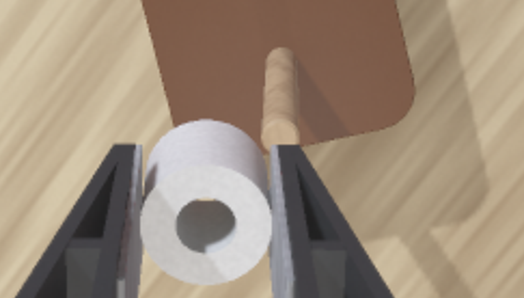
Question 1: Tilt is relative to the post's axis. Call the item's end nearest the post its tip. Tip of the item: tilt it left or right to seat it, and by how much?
Right by 4°

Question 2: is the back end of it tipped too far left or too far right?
right

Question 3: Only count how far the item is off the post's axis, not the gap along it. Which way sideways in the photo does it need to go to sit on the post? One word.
right

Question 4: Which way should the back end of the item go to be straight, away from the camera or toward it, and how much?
Toward the camera, 6 degrees.

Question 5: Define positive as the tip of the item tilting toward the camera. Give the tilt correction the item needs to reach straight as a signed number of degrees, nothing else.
-6

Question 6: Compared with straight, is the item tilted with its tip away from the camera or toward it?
It's tilted with its tip toward the camera.

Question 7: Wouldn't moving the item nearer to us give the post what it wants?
No
